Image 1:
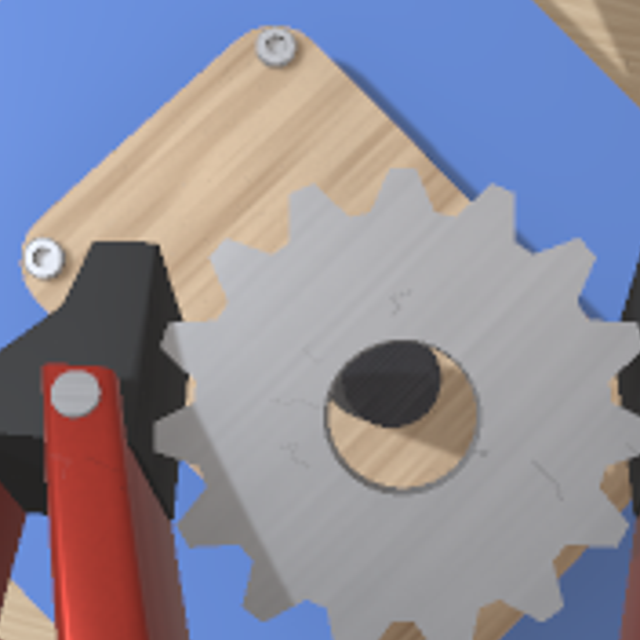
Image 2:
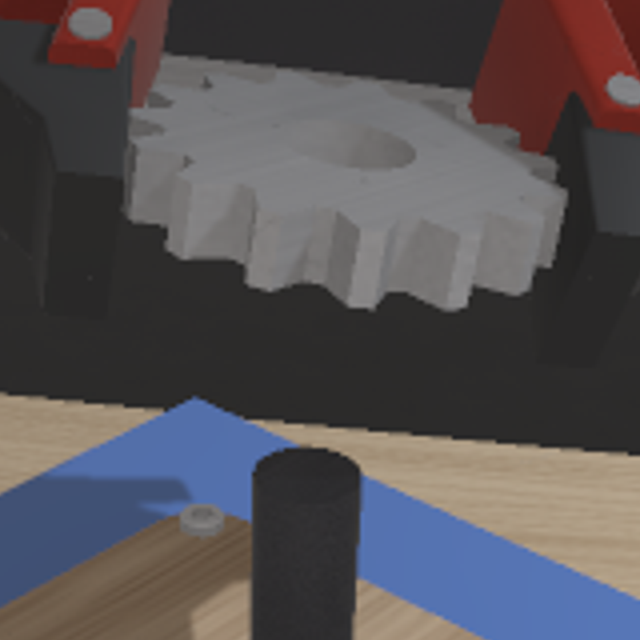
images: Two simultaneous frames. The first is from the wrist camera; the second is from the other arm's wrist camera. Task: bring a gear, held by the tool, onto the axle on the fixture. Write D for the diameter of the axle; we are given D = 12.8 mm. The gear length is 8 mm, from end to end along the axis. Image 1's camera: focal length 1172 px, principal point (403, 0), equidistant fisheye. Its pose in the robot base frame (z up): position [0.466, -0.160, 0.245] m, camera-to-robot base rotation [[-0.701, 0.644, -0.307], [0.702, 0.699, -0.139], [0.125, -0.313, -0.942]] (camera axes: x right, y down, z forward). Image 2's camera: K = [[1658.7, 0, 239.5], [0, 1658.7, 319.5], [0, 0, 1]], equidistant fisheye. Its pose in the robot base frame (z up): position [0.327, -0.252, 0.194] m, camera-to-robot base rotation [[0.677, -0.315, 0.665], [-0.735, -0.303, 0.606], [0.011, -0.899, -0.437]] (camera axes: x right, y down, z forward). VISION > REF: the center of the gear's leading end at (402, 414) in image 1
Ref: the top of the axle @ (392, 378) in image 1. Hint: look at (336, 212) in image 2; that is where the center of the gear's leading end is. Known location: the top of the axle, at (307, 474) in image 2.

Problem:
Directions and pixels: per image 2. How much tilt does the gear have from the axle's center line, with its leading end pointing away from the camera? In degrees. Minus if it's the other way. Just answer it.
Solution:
-1
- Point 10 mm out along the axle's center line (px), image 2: (310, 398)
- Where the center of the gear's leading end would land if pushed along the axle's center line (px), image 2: (326, 457)
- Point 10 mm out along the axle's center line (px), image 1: (401, 378)
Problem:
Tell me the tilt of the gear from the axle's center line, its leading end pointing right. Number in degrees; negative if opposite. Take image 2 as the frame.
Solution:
-7
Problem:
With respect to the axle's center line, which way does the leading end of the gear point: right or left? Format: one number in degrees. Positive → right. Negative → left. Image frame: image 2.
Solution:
-7
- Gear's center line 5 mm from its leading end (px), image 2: (343, 170)
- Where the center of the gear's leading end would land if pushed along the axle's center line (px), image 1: (372, 407)
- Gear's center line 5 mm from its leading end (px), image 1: (402, 416)
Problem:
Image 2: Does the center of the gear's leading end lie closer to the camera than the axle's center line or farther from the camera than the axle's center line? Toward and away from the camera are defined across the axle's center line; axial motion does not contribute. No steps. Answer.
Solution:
Farther
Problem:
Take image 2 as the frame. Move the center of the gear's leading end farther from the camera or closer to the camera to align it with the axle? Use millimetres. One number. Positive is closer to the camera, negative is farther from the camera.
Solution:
3.9
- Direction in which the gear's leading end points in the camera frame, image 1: [0.00, 0.32, 0.95]
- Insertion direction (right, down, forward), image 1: [-0.13, 0.31, 0.94]
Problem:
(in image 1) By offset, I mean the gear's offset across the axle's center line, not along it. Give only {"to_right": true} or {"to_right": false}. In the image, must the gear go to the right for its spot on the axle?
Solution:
{"to_right": true}
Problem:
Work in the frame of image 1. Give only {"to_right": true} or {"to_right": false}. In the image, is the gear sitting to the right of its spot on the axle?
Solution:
{"to_right": false}
